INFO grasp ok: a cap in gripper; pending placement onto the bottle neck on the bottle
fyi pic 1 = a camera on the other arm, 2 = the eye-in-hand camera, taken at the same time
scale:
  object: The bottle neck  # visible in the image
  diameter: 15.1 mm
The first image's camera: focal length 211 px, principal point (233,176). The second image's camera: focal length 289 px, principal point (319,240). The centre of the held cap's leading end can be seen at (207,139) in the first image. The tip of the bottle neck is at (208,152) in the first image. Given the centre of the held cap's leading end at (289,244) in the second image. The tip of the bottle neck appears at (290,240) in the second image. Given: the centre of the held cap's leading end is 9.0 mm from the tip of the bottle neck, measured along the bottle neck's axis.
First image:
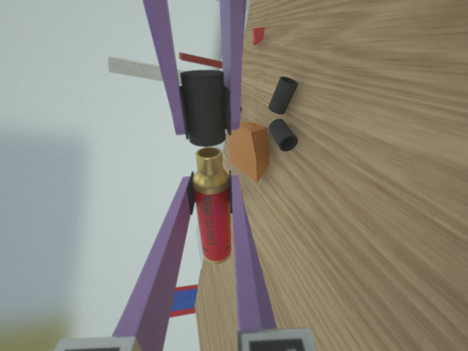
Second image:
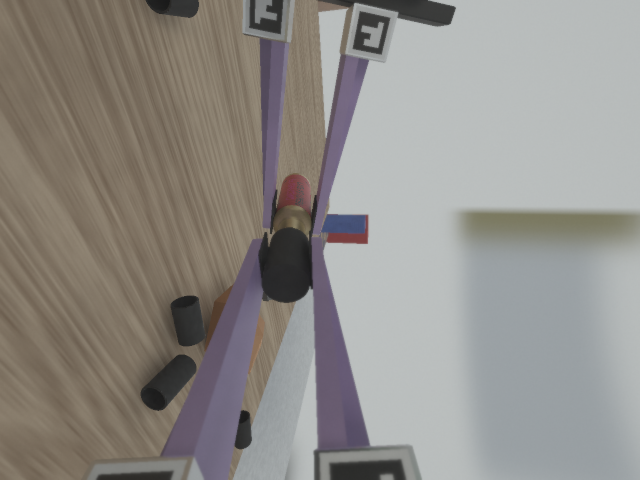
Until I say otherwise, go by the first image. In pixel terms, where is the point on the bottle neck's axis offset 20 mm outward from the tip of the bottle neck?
(205,117)

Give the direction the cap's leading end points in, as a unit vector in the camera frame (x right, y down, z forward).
[0.01, 0.83, 0.55]

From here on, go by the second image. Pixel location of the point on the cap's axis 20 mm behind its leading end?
(287,267)

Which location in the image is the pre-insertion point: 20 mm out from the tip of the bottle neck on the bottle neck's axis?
(288,260)

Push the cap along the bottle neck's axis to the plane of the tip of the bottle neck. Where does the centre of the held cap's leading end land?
(290,236)

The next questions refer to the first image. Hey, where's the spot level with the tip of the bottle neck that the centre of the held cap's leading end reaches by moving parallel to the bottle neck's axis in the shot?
(208,154)

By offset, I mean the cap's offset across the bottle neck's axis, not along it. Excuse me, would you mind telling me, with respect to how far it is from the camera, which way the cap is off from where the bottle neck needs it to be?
Too near the camera

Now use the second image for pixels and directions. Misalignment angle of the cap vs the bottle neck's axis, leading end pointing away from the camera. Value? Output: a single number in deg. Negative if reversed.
0.0
